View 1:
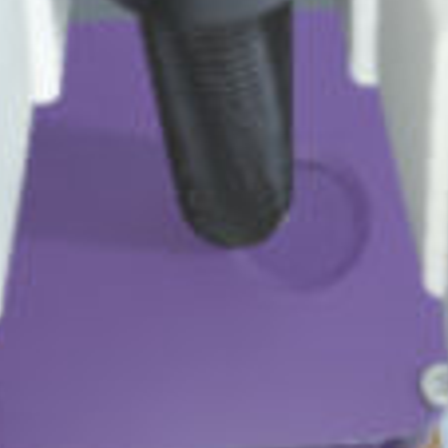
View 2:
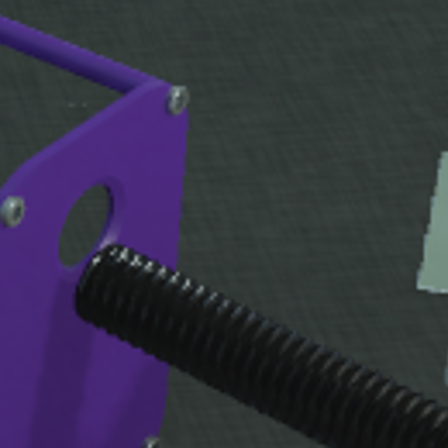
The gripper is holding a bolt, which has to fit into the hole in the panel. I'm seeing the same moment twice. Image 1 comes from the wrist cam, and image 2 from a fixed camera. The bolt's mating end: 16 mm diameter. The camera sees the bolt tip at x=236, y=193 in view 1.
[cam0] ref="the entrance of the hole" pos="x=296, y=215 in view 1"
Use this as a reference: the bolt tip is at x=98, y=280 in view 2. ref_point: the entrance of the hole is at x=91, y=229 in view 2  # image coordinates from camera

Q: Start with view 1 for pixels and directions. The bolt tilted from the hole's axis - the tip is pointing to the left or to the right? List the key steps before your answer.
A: Tip at x=236, y=193
50 mm back along its center line: x=218, y=38
If it were straight, that would be at x=237, y=43
The difference has a component of 19.9 px to the left
At about 9.5 px/mm, that's 19.9 / 9.5 = 2.1 mm
Its tail end leans asin(2.1 / 50) = 2° that way, so its tip points to the right
Answer: Right
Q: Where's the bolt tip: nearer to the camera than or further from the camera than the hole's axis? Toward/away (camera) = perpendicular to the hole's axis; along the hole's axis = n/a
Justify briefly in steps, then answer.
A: View 1: tip at x=236, y=193, hole at x=296, y=215
View 2: tip at x=98, y=280, hole at x=91, y=229
Let g be the gap along the axis, d the offset away from view 1's camera, and s the offset to the right in view 1
s ≈ -8.4 mm
In view 1 it looks 1.7 mm out along the axis: 0.29 g + 0.95 d + 0.07 s = 1.7
In view 2 it looks 4.9 mm out along the axis: 0.89 g - 0.39 d - 0.24 s = 4.9
Solving: g = 3.8 mm, d = 1.3 mm
Answer: Further
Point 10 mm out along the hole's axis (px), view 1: x=299, y=192
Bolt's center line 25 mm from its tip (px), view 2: x=216, y=340
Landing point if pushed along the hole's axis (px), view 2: x=81, y=272
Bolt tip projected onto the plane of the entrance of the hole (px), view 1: x=236, y=202
